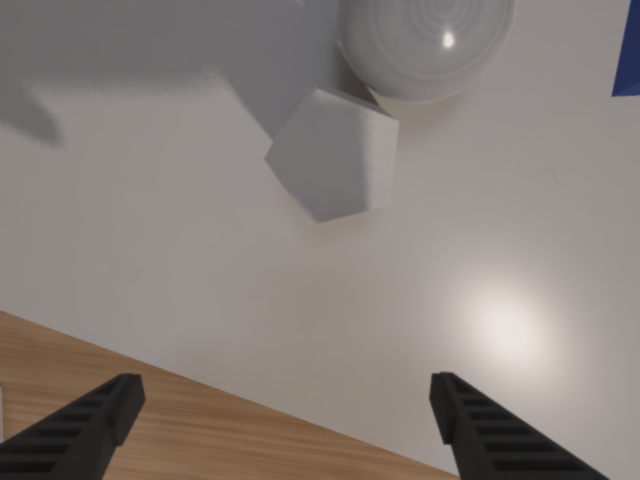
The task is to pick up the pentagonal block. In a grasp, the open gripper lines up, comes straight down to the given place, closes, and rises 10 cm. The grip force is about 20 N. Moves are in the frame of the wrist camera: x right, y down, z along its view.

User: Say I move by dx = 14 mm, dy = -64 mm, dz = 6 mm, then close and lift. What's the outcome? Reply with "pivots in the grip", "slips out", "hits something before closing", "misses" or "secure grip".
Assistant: misses

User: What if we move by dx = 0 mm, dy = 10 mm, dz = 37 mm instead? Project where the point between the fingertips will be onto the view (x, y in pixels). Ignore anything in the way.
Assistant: (294, 380)
